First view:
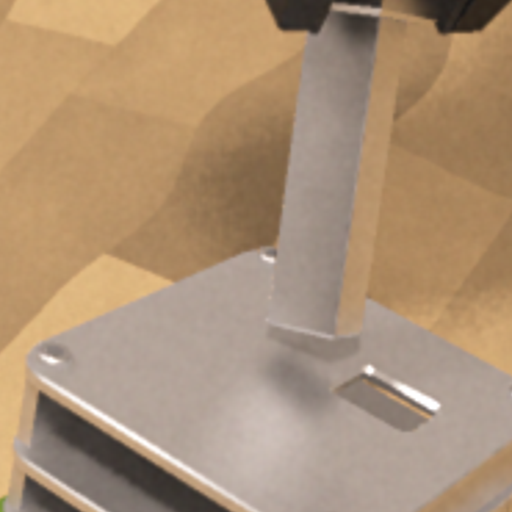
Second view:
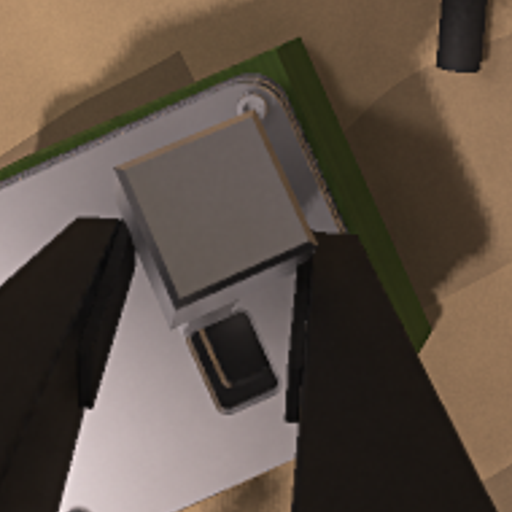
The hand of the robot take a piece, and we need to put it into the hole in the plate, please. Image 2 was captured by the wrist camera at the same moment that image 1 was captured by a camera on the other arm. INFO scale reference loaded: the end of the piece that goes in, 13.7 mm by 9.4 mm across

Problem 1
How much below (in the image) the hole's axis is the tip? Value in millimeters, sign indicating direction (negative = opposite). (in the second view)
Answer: -14.4
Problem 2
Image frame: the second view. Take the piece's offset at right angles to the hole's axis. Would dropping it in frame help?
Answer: Yes
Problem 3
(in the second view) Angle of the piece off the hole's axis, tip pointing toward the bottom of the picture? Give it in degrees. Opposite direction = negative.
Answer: 20
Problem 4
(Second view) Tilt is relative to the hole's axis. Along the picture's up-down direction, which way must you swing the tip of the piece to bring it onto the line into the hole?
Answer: Upward
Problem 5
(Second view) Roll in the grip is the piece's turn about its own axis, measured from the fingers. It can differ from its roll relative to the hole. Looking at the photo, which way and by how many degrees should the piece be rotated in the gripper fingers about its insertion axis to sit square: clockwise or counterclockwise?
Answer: clockwise, 29°
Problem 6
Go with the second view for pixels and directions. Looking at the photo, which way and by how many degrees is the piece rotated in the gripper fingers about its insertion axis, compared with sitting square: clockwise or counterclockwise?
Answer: counterclockwise, 29°
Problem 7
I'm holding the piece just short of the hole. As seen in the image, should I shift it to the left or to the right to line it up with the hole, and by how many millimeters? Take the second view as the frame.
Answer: To the right, 7.5 mm
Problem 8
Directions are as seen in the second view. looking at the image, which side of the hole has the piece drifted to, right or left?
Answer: left
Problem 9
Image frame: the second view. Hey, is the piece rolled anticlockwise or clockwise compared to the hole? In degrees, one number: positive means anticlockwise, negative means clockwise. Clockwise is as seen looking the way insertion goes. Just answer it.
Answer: 0
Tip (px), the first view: (313, 330)
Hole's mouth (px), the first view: (385, 398)
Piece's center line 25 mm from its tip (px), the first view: (334, 185)
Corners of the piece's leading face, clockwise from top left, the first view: (270, 325), (295, 322), (356, 336), (332, 339)
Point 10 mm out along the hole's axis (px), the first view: (400, 349)
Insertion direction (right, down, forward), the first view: [-0.22, 0.82, 0.54]
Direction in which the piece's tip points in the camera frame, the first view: [-0.14, 0.97, 0.21]
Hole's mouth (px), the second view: (234, 362)
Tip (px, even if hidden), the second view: (190, 290)
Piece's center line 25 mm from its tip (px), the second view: (196, 268)
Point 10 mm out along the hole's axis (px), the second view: (231, 377)
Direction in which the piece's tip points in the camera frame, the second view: [-0.13, 0.31, 0.94]
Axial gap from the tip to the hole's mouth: 5.3 mm
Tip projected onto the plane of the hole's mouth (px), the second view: (192, 283)
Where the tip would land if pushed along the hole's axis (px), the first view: (306, 356)
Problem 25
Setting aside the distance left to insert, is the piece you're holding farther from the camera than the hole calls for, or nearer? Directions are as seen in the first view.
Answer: Farther
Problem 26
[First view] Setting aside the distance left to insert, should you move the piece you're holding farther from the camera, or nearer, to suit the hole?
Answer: Nearer
